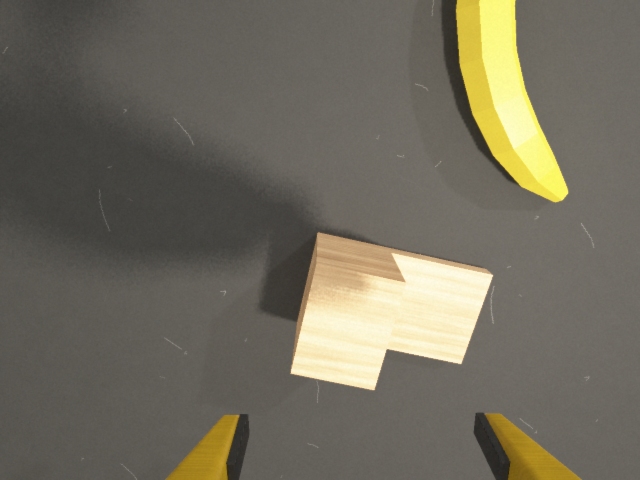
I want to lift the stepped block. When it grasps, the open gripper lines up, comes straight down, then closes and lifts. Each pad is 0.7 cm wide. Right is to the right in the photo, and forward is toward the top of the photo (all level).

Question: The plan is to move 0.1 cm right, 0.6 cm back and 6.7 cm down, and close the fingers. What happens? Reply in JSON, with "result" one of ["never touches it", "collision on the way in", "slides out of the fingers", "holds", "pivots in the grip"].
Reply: {"result": "never touches it"}

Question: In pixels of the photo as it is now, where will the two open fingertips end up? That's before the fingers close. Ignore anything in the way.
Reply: (277, 329) and (423, 328)

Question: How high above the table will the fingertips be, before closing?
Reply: 5.5 cm

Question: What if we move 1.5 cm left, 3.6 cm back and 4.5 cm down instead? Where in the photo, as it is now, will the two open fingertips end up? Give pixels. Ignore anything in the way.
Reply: (233, 421) and (390, 420)

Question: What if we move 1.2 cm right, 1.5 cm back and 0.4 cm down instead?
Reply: (292, 457) and (504, 456)
